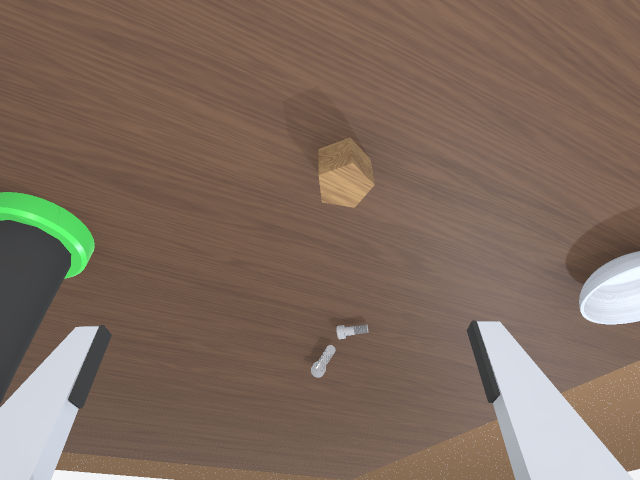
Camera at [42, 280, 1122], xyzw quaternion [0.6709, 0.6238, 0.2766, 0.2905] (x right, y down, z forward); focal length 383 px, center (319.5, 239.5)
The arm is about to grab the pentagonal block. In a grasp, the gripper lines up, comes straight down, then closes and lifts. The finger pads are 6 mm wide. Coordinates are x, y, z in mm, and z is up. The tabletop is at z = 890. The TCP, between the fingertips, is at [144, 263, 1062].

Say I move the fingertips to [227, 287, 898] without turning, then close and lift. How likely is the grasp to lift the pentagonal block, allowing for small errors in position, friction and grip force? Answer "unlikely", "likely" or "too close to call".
too close to call

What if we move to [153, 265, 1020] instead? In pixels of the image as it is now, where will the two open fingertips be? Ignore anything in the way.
[163, 244] and [439, 241]

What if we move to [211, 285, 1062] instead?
[231, 405] and [485, 402]

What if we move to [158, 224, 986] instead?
[100, 202] and [333, 199]

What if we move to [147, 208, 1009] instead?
[28, 222] and [293, 219]
